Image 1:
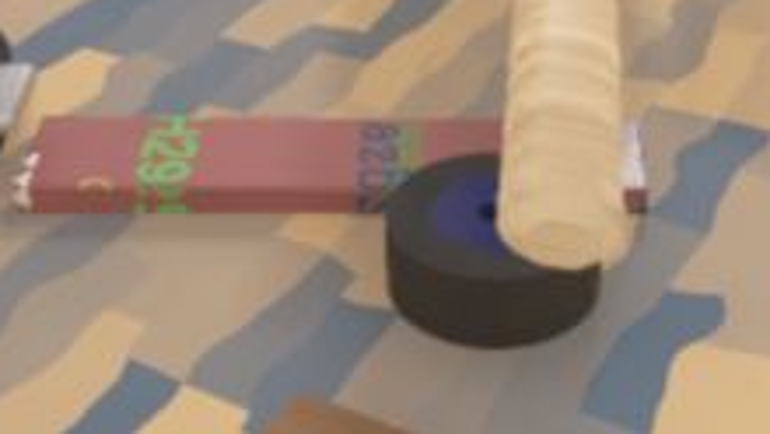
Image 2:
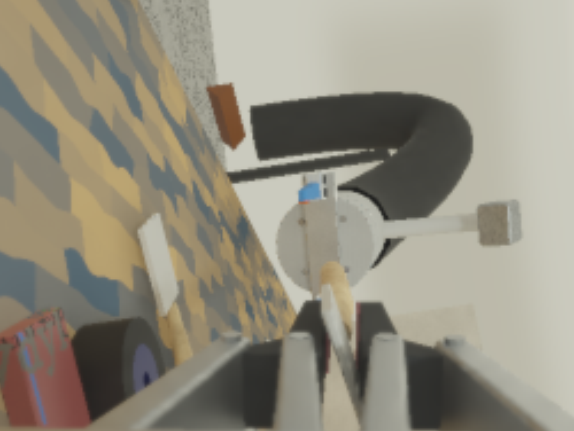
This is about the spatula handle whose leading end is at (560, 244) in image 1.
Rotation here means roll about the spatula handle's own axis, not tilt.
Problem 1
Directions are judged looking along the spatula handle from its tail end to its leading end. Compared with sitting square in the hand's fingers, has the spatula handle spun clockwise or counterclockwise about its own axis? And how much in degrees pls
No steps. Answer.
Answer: Counterclockwise, 19°
